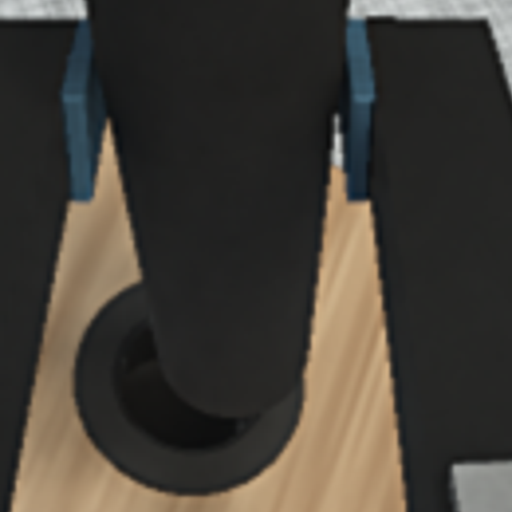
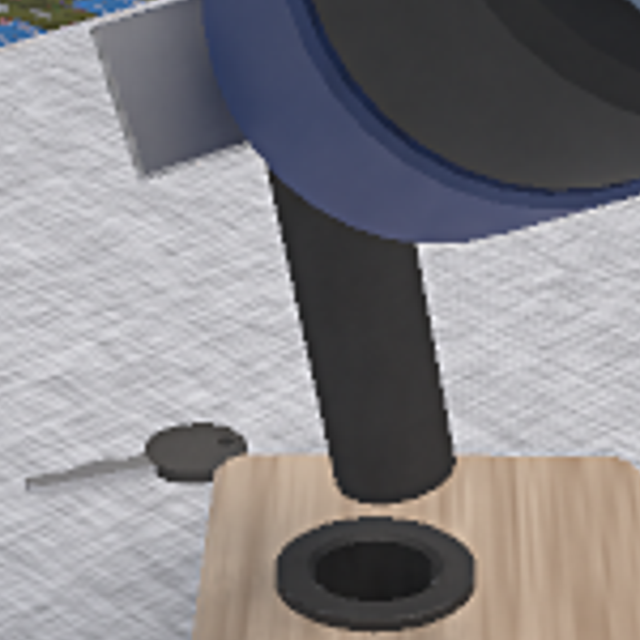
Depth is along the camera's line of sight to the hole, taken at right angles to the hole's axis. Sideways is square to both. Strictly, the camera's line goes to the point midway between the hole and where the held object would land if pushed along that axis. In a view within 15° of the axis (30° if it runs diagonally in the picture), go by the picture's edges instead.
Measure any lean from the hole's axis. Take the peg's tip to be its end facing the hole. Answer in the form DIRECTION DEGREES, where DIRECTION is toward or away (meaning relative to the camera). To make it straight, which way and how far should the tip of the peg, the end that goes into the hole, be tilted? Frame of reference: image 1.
toward 4.9
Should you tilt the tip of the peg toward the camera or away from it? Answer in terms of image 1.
toward
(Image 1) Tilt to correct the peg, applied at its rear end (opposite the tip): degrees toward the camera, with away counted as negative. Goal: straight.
-4.9°
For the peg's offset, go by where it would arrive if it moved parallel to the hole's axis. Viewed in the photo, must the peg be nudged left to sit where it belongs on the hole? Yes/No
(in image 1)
Yes
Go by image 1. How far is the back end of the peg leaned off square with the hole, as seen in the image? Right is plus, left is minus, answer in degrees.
-9.5°
